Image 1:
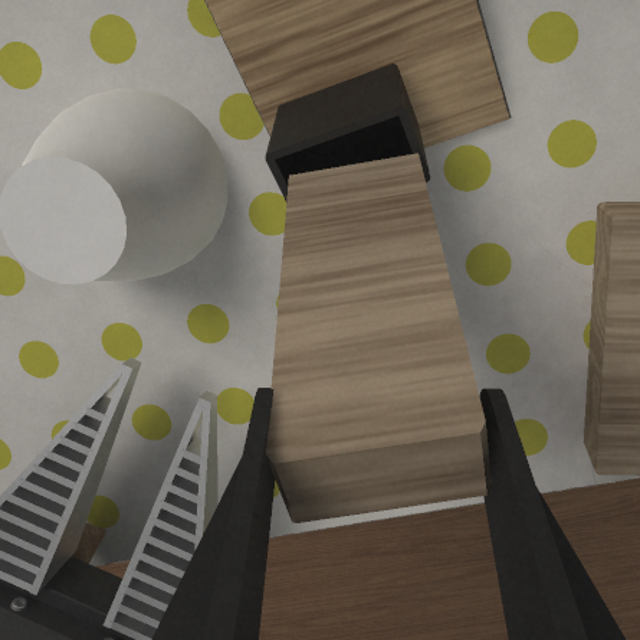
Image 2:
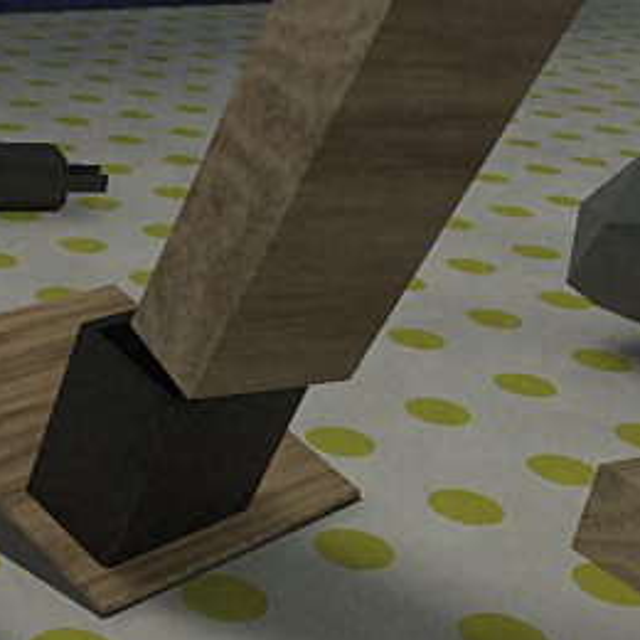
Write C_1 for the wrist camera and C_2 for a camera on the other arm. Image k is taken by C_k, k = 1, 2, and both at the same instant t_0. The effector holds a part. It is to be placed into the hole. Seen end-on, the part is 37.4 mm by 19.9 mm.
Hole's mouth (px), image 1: (348, 168)
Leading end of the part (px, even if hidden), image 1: (359, 191)
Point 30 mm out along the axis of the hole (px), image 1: (348, 220)
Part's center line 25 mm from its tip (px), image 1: (363, 240)
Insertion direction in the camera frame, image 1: [-0.02, -0.51, 0.86]
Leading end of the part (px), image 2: (239, 357)
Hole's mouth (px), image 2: (205, 340)
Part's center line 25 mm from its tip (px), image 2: (302, 239)
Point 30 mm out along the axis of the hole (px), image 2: (268, 191)
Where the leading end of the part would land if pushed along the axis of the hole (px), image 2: (236, 364)
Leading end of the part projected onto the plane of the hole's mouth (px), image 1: (359, 189)
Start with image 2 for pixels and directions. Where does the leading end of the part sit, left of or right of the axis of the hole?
Right
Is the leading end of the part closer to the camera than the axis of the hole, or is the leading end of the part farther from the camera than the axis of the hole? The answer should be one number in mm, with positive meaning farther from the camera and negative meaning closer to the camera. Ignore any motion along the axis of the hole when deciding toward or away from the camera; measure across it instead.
-3.6
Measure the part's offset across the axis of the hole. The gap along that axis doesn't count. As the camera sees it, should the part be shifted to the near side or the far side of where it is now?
the far side
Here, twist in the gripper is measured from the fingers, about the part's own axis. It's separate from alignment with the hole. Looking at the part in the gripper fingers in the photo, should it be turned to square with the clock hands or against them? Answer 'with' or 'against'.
with
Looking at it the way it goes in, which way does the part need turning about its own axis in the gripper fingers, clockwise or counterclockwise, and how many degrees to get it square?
11° clockwise
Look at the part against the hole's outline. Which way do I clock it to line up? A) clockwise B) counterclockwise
B
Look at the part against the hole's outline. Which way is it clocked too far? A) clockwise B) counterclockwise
A
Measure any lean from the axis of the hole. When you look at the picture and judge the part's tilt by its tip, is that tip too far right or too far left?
The tip is too far left.
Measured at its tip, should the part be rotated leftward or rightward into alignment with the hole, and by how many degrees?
Rightward, 3°
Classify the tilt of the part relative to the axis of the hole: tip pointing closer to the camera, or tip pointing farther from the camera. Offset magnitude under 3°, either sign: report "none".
none
